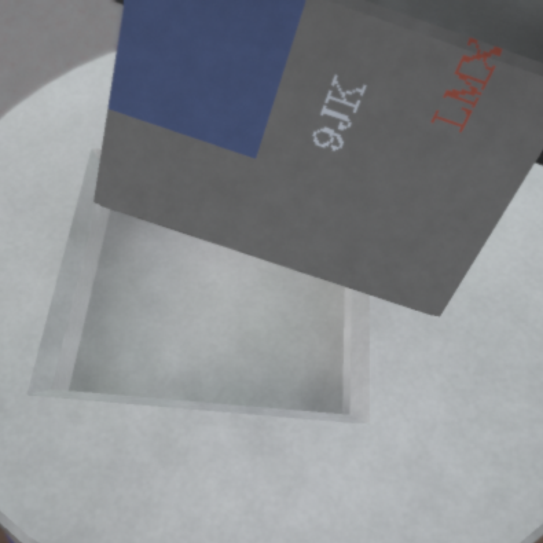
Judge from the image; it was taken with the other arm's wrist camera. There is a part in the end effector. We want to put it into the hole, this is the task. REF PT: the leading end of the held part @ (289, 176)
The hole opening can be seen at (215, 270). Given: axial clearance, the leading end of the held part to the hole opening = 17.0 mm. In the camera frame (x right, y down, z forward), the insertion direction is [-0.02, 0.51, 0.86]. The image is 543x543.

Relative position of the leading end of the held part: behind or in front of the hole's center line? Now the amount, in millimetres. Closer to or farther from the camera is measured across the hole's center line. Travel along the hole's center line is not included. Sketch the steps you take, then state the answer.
Leading end at (289, 176), hole at (215, 270)
Gap along the axis ≈ 17.0 mm
Pushed straight in, it lands at (280, 270)
Its miss has a component of 2.7 px away from the viewer
Scale that way ≈ 6.33 px/mm
Offset = 2.7 / 6.33 = 0.4 mm
Answer: Behind, 0.4 mm
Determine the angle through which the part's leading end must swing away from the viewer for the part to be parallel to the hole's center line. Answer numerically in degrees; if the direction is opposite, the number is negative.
15
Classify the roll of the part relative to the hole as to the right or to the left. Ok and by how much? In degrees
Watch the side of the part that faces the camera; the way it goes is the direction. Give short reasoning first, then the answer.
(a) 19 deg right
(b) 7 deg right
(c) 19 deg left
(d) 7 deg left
Across its leading end, its midline runs from (148, 128) to (428, 223)
Matched to the hole, that would run from (144, 138) to (426, 213)
So it's rolled about 7° to the left
Answer: d
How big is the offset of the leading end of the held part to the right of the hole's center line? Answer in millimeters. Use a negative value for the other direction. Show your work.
Leading end at (289, 176), hole at (215, 270)
Gap along the axis ≈ 17.0 mm
Pushed straight in, it lands at (280, 270)
Its miss has a component of 64.9 px to the right
Scale that way ≈ 7.82 px/mm
Offset = 64.9 / 7.82 = 8.3 mm
Answer: 8.3
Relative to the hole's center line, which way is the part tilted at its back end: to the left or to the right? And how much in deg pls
Right, 14 deg
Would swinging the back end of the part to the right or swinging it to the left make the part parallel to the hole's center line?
Left
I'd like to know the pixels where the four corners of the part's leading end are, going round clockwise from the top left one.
(182, 71), (426, 155), (430, 315), (101, 206)
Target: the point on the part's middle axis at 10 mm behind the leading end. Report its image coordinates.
(320, 91)
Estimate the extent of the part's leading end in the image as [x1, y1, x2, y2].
[101, 71, 430, 315]
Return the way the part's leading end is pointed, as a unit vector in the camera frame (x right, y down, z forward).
[-0.26, 0.69, 0.68]
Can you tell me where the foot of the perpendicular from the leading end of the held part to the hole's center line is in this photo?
(213, 176)
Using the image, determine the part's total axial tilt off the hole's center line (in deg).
20 deg
